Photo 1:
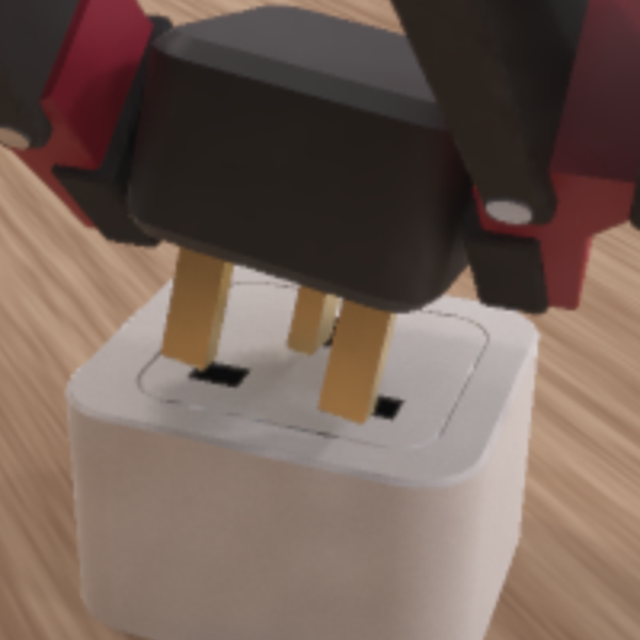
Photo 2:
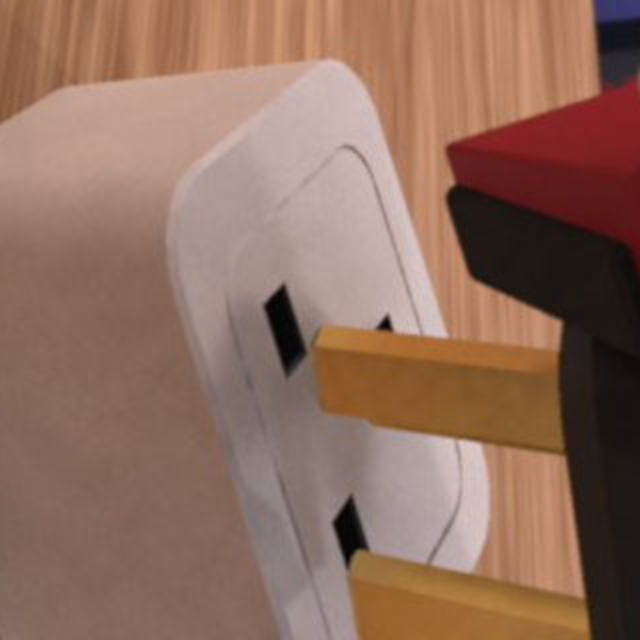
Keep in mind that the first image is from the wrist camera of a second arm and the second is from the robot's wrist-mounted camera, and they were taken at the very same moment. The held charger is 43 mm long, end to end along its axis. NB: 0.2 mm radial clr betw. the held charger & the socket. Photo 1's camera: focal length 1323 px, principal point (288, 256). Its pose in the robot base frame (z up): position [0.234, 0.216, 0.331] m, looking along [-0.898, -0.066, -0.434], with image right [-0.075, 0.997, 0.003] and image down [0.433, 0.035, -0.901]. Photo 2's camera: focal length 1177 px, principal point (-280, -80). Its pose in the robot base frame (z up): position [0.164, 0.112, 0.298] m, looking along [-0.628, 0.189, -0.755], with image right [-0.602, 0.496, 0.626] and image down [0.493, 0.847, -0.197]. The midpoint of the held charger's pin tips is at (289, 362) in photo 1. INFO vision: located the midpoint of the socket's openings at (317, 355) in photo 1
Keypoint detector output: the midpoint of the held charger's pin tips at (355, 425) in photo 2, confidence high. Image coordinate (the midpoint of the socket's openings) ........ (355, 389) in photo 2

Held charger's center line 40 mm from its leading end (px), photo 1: (352, 74)
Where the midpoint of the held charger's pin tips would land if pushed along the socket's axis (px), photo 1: (289, 383)
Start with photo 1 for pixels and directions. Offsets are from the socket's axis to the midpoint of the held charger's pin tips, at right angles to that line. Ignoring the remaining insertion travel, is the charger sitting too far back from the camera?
No.
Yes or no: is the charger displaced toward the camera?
Yes
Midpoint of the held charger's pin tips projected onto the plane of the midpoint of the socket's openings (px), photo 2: (320, 420)
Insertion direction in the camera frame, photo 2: [-0.63, 0.20, 0.75]
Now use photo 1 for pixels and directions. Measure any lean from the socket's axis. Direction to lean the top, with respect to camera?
Toward the camera.
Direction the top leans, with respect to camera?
Away from the camera.
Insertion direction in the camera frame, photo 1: [0.00, 0.90, 0.43]
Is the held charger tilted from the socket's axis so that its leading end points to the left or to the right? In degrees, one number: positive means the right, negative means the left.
-11
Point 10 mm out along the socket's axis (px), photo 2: (462, 400)
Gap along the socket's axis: 3 mm
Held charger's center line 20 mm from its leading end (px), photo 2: (615, 466)
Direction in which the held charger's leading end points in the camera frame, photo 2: [-0.77, 0.09, 0.63]
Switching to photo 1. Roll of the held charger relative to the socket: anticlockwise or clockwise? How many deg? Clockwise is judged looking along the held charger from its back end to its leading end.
0°
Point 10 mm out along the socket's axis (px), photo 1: (318, 292)
